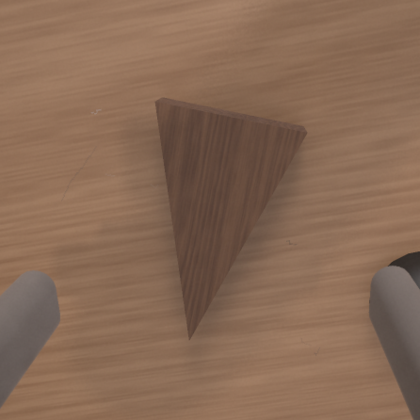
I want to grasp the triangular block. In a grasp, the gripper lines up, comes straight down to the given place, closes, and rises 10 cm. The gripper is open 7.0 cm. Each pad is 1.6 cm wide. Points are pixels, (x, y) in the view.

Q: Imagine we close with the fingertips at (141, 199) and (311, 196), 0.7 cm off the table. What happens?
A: It's held firmly, and lifts cleanly.
